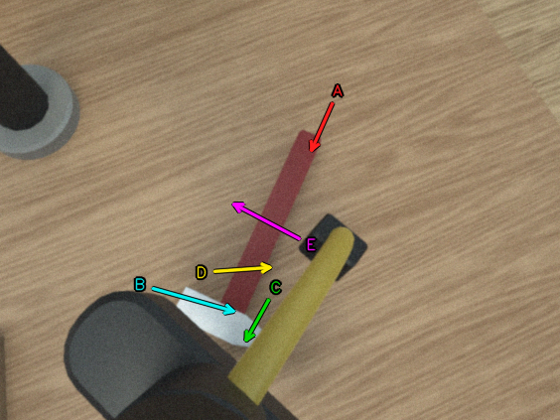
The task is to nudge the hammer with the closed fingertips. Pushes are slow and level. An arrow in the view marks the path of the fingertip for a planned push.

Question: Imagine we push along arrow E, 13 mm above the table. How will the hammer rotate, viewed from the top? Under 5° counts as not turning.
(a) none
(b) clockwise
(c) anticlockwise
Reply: c
